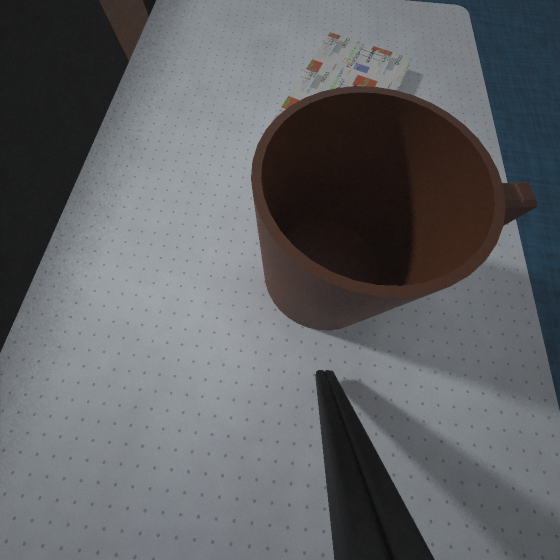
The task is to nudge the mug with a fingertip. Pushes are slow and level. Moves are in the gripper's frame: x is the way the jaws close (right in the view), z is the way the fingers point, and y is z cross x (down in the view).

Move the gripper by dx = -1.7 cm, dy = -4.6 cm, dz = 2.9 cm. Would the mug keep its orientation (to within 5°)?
No
